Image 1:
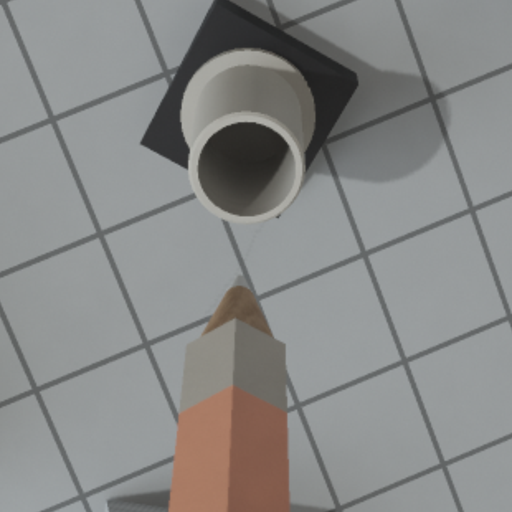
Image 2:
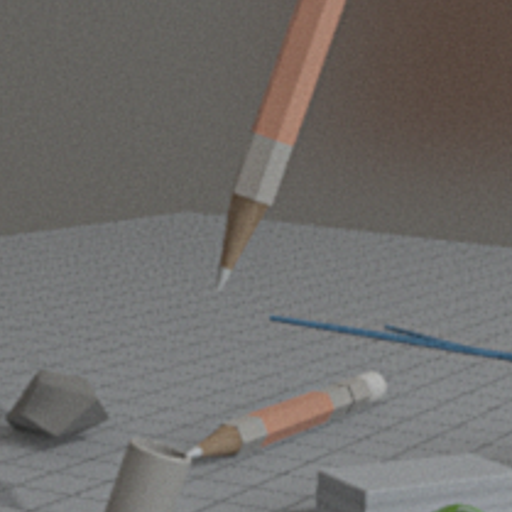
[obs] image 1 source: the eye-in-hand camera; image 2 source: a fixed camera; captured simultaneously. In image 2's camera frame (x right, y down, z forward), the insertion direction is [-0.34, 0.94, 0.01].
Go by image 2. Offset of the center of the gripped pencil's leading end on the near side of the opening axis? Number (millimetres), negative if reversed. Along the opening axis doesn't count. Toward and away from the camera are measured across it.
0.6
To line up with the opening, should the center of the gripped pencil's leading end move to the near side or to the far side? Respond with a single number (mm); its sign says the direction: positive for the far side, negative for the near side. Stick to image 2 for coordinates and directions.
0.6
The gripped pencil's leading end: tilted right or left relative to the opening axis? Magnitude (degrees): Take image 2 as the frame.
0 degrees
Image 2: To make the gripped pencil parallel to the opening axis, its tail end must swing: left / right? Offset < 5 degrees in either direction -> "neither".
neither
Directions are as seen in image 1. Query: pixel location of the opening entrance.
(246, 169)
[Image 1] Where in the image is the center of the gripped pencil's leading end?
(239, 279)
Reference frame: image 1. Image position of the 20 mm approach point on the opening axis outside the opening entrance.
(245, 222)
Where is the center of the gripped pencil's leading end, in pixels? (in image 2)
(217, 291)
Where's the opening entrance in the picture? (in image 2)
(161, 448)
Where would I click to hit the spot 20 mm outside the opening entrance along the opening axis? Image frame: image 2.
(189, 369)
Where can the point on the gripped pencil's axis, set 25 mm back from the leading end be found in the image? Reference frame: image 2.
(253, 191)
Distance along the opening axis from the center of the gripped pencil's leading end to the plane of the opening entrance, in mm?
39.5 mm
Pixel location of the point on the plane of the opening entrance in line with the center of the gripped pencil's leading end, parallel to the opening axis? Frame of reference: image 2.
(160, 449)
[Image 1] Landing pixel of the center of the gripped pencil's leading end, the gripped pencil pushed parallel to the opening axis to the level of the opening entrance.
(243, 166)
